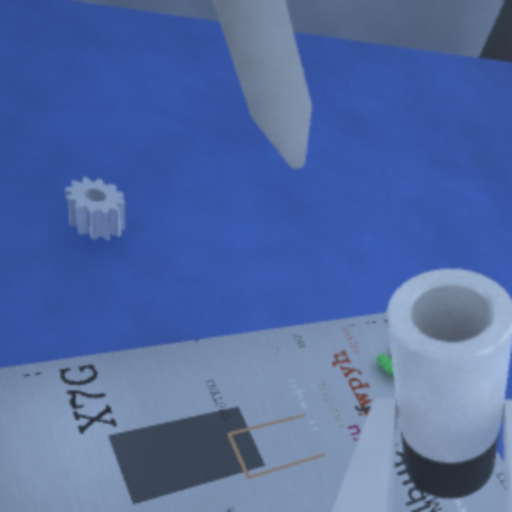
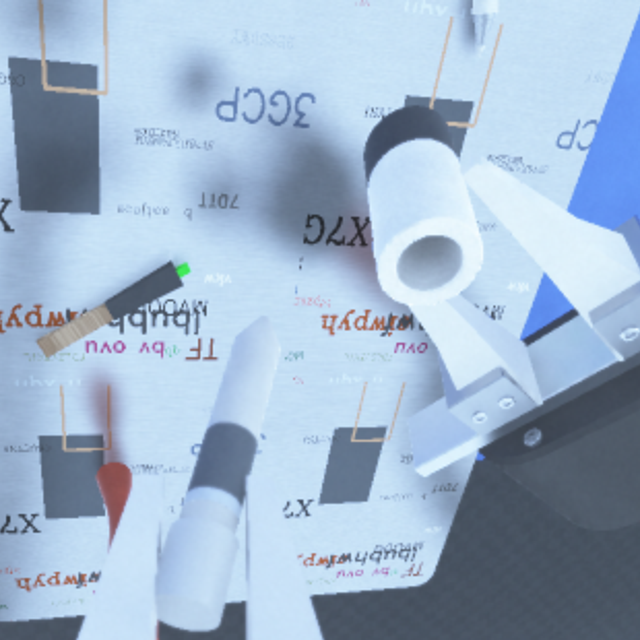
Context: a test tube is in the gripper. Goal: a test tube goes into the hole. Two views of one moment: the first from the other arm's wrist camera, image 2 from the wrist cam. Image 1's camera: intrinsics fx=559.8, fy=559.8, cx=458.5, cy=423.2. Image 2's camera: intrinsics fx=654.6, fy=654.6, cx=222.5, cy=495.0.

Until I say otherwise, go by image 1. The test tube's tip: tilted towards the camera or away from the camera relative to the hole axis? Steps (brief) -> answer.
If it were straight, the test tube would be seen about 60° from end-on
It's seen about 69° from end-on
Its tail end leans 69 - 60 = 9° away from the camera, so its tip points towards the camera
Answer: towards

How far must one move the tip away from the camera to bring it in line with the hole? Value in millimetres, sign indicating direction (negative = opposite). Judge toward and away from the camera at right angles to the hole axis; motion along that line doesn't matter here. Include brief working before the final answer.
Image 1: tip at (297, 165), hole at (451, 309)
Image 2: tip at (264, 320), hole at (429, 265)
Let g be the gap along the axis, d the offset away from image 1's camera, and s the offset to the right in image 1
s ≈ -21.3 mm
In image 1 it looks 22.6 mm out along the axis: 0.72 g + 0.68 d + 0.11 s = 22.6
In image 2 it looks 1.0 mm out along the axis: 0.6 g - 0.64 d - 0.48 s = 1.0
Solving: g = 11.2 mm, d = 24.9 mm
Answer: -24.9

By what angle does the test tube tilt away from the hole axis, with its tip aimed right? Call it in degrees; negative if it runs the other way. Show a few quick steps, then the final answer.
Tip at (297, 165)
20 mm back along its center line: (254, 16)
If it were straight, that would be at (264, 22)
The difference has a component of 11.8 px left
At about 7.66 px/mm, that's 11.8 / 7.66 = 1.5 mm
Its tail end leans asin(1.5 / 20) = 4° that way, so its tip points right
Answer: 4
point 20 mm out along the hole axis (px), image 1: (452, 194)
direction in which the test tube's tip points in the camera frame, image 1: [0.08, 0.66, 0.74]
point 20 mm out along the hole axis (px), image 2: (443, 333)
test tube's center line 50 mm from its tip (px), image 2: (206, 527)
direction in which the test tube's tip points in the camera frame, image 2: [0.22, -0.80, 0.57]
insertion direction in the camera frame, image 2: [0.06, -0.81, 0.58]
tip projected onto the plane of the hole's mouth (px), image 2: (265, 285)
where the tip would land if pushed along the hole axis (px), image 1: (311, 224)

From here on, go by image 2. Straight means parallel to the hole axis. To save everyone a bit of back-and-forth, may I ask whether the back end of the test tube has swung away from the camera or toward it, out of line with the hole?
Toward

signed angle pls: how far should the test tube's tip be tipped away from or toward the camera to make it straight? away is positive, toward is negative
-2°

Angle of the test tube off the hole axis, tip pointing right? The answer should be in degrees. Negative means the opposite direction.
9

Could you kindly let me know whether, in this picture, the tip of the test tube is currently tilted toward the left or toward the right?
The tip is tilted toward the right.
